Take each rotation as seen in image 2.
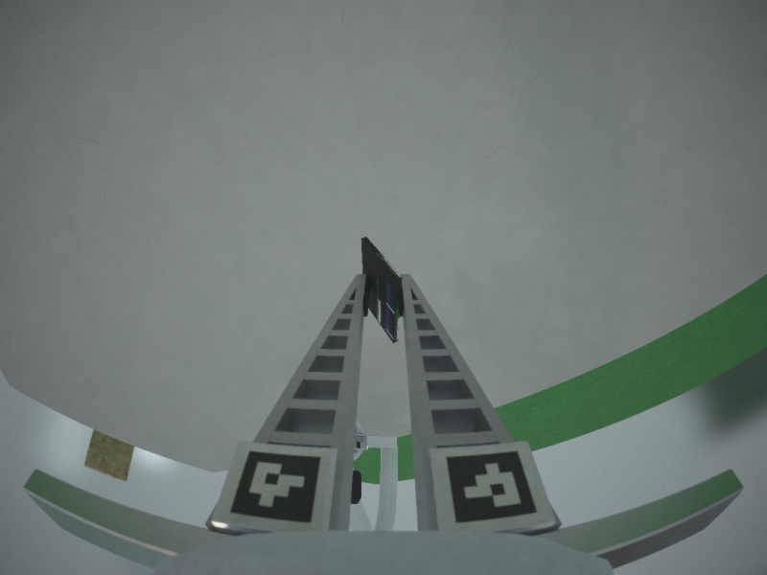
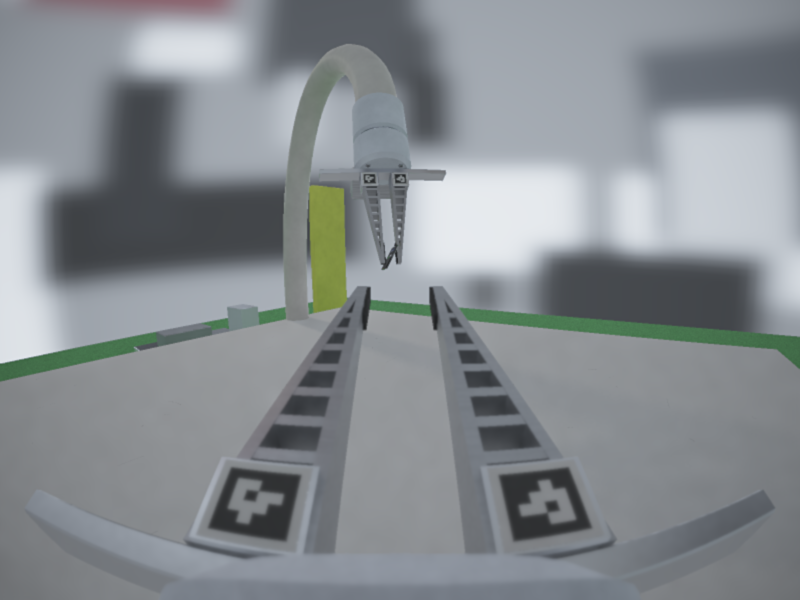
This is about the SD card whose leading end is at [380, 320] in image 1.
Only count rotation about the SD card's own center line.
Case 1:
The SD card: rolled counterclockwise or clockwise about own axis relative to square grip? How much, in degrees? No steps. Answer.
29° clockwise
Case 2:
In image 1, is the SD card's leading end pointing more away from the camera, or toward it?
away
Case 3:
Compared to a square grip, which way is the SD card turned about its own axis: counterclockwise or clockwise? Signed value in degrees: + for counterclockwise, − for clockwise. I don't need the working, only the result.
-29
